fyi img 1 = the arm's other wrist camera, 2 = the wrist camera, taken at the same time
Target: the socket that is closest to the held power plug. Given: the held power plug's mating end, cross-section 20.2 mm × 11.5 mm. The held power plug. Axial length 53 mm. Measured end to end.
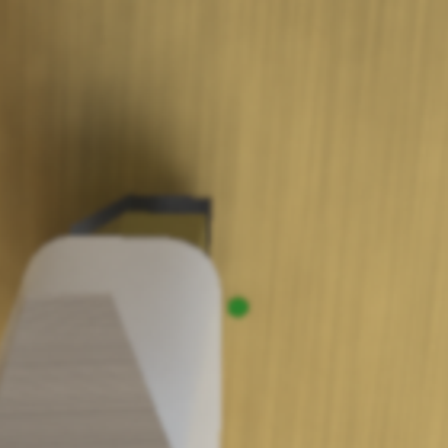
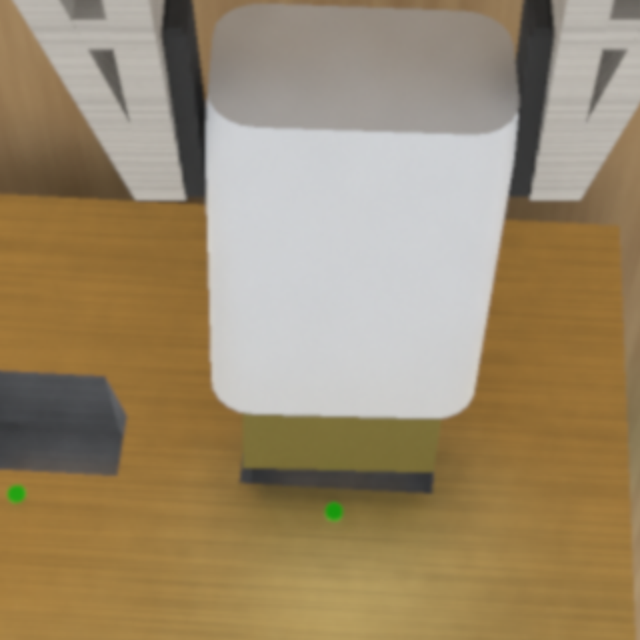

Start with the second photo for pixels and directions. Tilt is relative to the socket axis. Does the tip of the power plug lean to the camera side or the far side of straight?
It leans to the camera side, by 8°.
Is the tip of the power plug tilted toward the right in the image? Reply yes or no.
no
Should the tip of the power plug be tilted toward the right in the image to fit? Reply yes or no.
yes
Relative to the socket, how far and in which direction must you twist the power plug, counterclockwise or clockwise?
Twist it 3° clockwise.
